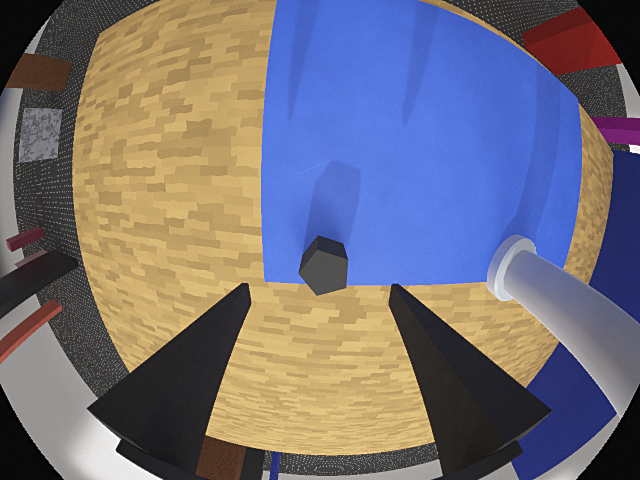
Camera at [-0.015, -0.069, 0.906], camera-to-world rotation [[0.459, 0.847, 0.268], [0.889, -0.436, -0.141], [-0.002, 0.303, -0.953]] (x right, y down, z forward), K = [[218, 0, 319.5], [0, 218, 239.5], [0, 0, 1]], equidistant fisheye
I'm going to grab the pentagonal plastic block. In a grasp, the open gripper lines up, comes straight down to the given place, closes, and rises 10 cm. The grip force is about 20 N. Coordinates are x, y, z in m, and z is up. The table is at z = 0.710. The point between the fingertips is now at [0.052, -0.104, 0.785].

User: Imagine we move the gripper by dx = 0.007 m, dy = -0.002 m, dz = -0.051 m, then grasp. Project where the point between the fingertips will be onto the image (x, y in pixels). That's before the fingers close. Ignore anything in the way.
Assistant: [321, 271]

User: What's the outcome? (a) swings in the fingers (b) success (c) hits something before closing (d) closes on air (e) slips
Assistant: b

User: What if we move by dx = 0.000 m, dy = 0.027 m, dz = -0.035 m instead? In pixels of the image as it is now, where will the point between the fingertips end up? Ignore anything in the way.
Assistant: [351, 257]

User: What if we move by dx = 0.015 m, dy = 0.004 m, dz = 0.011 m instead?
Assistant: [336, 318]

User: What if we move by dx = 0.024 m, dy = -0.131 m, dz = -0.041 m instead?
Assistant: [221, 334]

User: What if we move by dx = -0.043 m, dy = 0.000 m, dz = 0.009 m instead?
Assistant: [283, 244]

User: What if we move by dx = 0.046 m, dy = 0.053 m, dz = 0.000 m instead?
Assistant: [413, 310]

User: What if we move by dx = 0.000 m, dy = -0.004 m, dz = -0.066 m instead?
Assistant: [316, 258]

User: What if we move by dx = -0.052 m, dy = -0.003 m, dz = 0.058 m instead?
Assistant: [241, 272]
